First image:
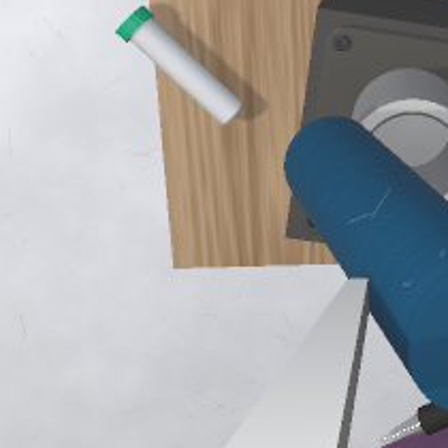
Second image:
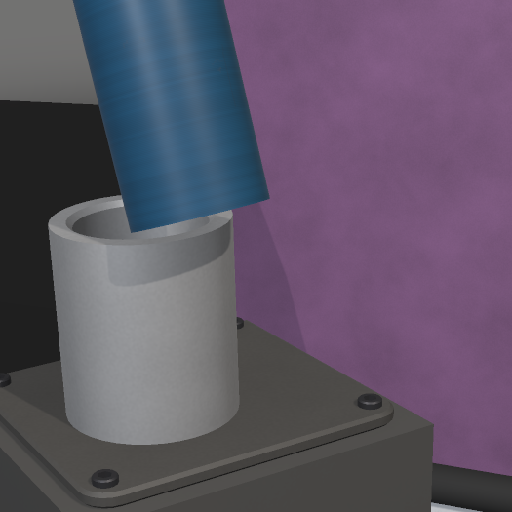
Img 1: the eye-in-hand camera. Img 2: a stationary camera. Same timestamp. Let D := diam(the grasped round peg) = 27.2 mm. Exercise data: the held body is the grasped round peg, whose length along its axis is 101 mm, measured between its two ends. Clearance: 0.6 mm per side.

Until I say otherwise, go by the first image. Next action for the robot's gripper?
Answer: Swing the grasped round peg's rear end 18 degrees left, pivoting on its tip. Shift the grasped round peg 22.8 mm right and 0.9 mm farther from the camera. Then slide it straight in.
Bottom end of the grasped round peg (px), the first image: (331,162)
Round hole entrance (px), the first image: (412,163)
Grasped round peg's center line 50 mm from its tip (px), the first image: (388,228)
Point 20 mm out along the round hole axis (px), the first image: (414,187)
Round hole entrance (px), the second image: (140,217)
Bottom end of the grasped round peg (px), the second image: (200,215)
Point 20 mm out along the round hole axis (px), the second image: (134,120)
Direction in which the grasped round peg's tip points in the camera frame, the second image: [0.24, 0.96, 0.14]
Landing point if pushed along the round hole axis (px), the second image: (201,242)
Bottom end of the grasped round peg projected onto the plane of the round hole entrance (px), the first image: (333,157)
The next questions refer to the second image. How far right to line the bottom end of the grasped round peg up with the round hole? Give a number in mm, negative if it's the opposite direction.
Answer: -11.8
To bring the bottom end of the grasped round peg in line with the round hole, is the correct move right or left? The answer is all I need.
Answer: Left
